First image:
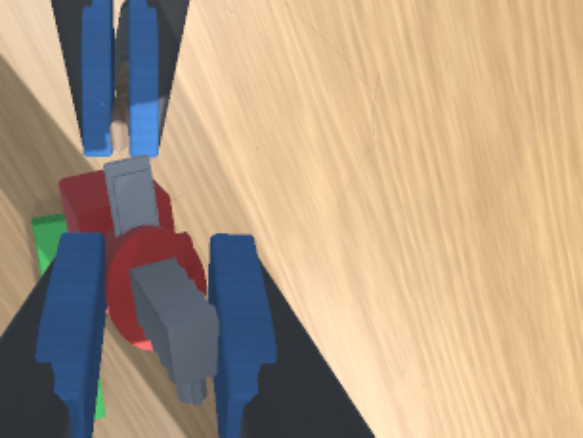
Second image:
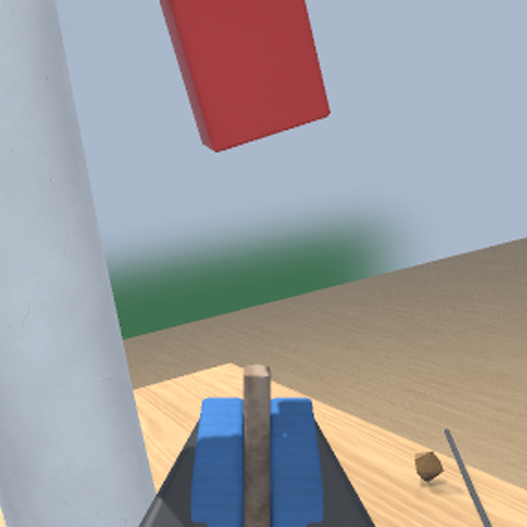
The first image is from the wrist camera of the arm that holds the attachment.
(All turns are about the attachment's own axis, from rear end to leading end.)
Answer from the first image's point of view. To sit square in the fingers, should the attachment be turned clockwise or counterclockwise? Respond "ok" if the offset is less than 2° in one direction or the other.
clockwise
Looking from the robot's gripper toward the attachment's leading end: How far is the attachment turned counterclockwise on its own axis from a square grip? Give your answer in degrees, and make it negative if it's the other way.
9
